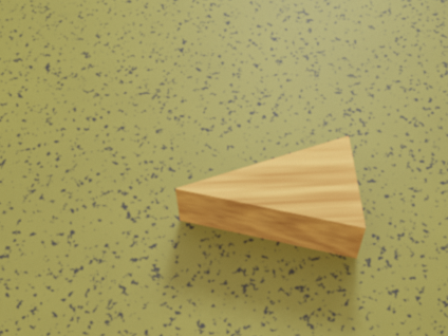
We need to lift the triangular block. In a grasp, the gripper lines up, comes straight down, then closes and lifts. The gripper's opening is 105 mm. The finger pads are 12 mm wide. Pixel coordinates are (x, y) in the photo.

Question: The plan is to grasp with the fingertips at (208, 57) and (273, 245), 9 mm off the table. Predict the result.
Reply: It's held firmly, and lifts cleanly.
